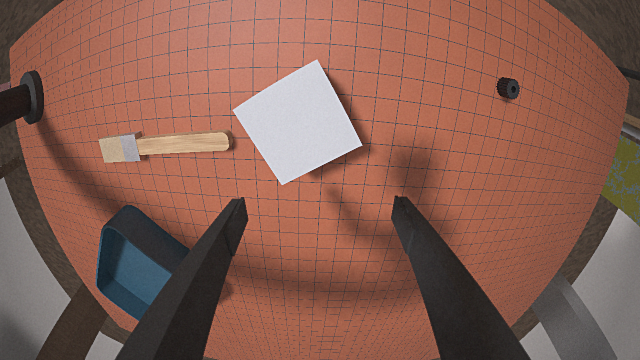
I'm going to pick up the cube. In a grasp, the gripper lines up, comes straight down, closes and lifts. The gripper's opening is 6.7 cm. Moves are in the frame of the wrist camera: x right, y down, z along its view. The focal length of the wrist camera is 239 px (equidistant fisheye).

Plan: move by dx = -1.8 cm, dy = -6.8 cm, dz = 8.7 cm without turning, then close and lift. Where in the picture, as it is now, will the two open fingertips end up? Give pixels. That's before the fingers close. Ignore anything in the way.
[258, 114] and [338, 112]

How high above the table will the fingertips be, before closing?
1.7 cm

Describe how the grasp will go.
A finger hits the cube on the way in.

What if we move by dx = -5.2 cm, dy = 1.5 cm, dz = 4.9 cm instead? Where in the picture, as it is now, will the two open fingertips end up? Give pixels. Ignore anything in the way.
[200, 218] and [292, 221]

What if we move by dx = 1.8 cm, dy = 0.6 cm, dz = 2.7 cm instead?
[291, 214] and [407, 211]

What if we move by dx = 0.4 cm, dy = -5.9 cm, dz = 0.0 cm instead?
[259, 84] and [397, 84]

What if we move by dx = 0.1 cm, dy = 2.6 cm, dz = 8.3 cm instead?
[279, 228] and [362, 227]
